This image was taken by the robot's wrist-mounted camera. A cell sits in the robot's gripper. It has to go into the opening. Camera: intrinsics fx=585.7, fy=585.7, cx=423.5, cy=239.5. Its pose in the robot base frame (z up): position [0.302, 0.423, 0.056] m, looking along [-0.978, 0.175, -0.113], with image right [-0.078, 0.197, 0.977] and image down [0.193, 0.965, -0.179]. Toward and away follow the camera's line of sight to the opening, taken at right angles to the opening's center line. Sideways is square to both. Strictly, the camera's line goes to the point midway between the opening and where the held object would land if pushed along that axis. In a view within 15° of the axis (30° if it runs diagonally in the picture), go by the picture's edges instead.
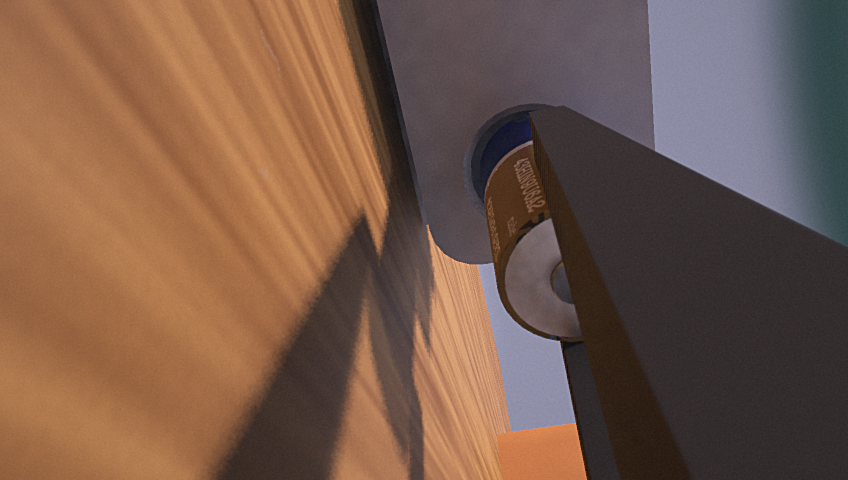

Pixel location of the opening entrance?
(529, 170)
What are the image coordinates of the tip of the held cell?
(534, 167)
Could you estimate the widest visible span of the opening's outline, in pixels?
119
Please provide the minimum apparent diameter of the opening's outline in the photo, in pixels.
109
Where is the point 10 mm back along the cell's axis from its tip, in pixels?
(541, 183)
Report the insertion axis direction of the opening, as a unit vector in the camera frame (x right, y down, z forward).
[0.03, -0.43, 0.90]
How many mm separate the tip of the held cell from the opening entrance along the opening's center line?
0.6 mm
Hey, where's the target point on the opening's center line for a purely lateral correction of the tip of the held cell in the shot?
(529, 171)
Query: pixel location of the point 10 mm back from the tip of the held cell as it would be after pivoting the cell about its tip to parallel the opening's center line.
(541, 182)
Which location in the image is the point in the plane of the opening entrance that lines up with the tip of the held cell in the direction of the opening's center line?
(534, 167)
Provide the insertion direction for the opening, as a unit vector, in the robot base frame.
[-0.97, -0.25, 0.00]
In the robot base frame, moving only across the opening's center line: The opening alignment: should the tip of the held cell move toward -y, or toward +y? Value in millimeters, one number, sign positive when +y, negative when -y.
0.6
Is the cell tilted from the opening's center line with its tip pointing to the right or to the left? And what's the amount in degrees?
1.0 degrees right
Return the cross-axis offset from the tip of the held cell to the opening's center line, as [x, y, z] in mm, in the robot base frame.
[-0.2, 0.6, -1.3]
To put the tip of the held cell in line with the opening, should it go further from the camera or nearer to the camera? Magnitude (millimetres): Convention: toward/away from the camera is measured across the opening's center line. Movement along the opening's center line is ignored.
0.3 mm further
